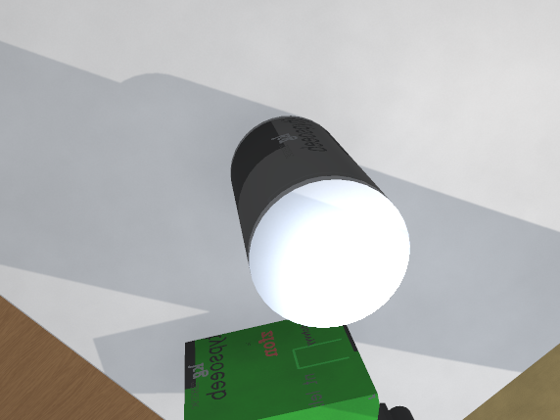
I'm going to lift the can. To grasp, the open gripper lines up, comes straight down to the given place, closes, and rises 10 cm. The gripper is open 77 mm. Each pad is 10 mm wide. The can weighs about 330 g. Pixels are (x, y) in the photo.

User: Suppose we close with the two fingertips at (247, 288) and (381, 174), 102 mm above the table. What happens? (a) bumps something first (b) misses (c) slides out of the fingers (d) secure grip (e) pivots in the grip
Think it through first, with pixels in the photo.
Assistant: Way in: clear.
The fingers overlap it by 20 mm from their tips.
Width at the pads: 65 mm
Once gripped, the pads press on it head-on.
Weight: about 330 g
Center of mass: (304, 206), 4 mm horizontally from the middle of where it's gripped
The pads can hold that.
Answer: d
